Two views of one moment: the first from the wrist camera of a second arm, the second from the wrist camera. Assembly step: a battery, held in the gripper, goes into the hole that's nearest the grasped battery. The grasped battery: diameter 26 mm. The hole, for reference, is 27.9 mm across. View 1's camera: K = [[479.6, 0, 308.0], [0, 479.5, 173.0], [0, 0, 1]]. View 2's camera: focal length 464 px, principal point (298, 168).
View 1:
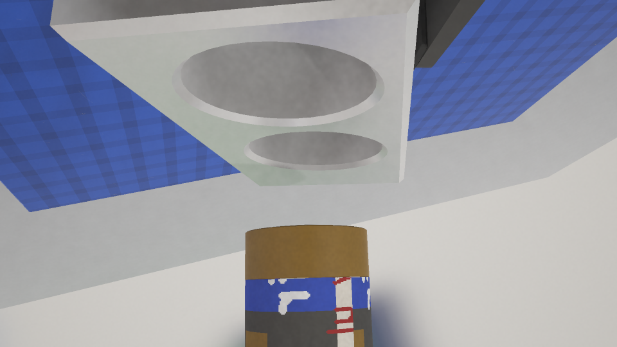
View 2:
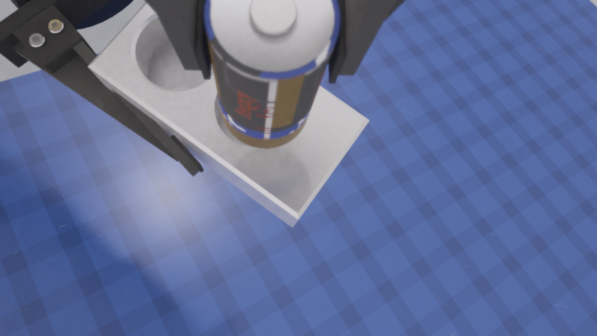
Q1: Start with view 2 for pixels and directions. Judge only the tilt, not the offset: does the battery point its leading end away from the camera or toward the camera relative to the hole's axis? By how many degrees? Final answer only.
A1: 1° toward
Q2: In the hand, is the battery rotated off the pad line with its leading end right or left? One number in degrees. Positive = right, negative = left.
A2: -2
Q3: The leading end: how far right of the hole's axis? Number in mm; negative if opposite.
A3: 2.6
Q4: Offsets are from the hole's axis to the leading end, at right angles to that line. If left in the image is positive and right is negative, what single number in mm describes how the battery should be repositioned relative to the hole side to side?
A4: +2.6 mm
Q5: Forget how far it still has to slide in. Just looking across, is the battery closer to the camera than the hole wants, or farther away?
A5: closer
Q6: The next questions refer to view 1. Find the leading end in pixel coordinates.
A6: (306, 230)
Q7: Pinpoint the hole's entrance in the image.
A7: (315, 153)
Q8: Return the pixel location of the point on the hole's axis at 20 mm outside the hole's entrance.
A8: (314, 249)
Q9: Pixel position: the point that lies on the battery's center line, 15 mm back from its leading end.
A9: (307, 303)
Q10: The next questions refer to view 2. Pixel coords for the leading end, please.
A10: (265, 106)
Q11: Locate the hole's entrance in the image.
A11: (256, 105)
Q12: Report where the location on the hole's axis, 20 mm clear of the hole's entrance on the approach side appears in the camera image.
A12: (255, 82)
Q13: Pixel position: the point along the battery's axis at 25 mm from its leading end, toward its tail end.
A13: (268, 70)
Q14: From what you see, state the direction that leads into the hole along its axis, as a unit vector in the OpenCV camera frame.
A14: [-0.07, 0.20, 0.98]
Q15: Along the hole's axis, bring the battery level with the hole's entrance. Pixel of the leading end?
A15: (265, 122)
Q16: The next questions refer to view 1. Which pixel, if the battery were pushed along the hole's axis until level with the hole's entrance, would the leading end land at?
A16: (306, 160)
